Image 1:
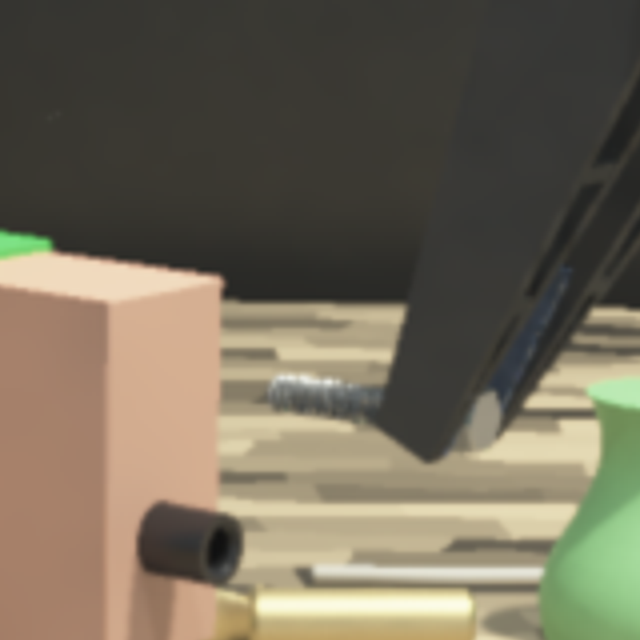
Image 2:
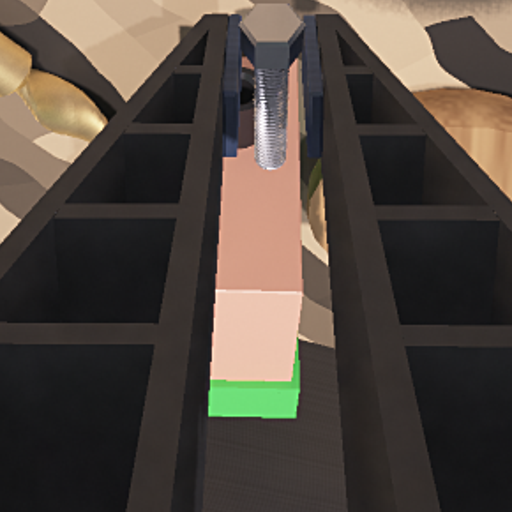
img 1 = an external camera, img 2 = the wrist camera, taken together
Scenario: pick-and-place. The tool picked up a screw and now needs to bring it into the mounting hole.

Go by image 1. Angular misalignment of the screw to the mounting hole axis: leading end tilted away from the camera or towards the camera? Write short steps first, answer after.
If it were straight, the screw would be seen about 56° from end-on
It's seen about 58° from end-on
Its tail end leans 58 - 56 = 2° away from the camera, so its leading end points towards the camera
So: towards
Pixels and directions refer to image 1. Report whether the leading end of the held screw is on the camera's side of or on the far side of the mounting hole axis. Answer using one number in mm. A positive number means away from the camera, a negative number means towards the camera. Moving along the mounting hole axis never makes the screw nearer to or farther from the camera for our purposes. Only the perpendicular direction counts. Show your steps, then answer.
Image 1: leading end at (278, 394), mounting hole at (222, 550)
Image 2: leading end at (270, 157), mounting hole at (238, 88)
Let g be the gap along the axis, d the offset away from image 1's camera, and s the offset downward in image 1
s ≈ -25.7 mm
In image 1 it looks 3.8 mm out along the axis: 0.82 g + 0.57 d + 0.02 s = 3.8
In image 2 it looks 6.4 mm across the axis (right is positive): -0.97 d + 0.25 s = 6.4
Solving: g = 14.5 mm, d = -13.2 mm
So: -13.2
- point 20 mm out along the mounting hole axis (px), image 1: (325, 570)
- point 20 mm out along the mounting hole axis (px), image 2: (240, 22)
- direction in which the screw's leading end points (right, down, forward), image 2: [-0.01, 0.67, 0.74]
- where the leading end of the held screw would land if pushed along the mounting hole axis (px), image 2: (266, 202)
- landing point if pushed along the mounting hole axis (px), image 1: (203, 381)
